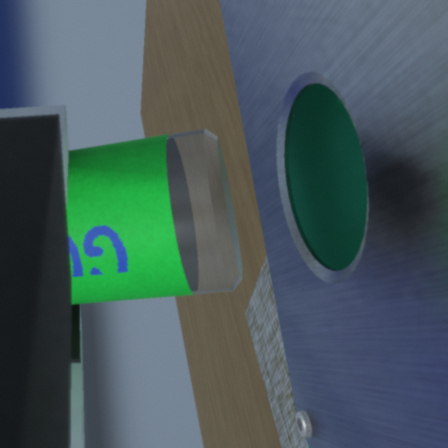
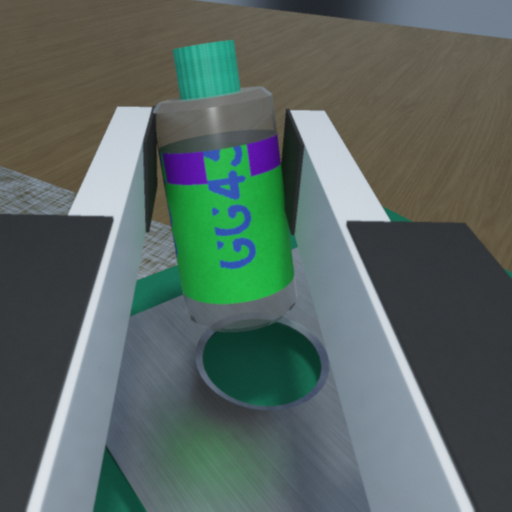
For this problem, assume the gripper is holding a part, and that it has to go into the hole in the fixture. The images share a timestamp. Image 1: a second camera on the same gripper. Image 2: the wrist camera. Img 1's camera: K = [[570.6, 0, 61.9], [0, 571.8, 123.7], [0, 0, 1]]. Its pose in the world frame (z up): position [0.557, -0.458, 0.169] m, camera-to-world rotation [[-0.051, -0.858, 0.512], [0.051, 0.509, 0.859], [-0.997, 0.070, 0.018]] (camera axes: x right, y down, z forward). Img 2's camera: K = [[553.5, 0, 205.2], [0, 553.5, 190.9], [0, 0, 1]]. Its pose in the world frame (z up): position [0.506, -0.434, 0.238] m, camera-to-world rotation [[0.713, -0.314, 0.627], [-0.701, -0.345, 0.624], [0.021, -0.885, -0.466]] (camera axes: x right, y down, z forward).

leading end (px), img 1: (230, 206)
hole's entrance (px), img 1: (314, 175)
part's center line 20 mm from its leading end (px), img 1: (125, 219)
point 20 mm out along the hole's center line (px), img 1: (201, 183)
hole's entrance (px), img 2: (261, 356)
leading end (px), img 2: (241, 308)
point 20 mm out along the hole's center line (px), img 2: (266, 298)
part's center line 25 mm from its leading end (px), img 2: (228, 220)
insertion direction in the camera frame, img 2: [-0.02, 0.88, 0.47]
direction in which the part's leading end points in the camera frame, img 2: [0.15, 0.96, 0.22]
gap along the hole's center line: 14.0 mm
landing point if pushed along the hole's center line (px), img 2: (239, 347)
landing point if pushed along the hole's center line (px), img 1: (306, 201)

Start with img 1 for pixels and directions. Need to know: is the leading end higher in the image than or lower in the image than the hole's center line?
lower

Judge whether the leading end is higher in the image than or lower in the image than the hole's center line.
lower

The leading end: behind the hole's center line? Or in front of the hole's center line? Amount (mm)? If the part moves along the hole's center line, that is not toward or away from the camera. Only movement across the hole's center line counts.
5.1 mm behind

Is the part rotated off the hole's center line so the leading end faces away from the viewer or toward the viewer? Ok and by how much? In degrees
17° toward

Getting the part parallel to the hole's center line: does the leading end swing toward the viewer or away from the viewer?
away

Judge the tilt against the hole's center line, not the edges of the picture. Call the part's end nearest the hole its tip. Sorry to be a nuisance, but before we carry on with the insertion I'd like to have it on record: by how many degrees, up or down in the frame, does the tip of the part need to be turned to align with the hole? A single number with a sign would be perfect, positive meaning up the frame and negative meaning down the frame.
-4°

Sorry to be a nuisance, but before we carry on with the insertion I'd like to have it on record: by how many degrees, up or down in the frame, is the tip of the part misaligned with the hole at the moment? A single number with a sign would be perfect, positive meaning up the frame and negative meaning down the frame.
+4°
